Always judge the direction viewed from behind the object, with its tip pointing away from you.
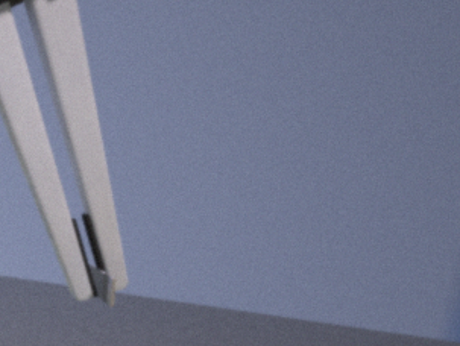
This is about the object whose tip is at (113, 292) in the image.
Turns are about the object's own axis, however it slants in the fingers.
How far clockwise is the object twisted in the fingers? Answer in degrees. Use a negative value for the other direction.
-17
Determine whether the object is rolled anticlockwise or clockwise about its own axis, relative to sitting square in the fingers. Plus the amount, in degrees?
Anticlockwise, 17 degrees
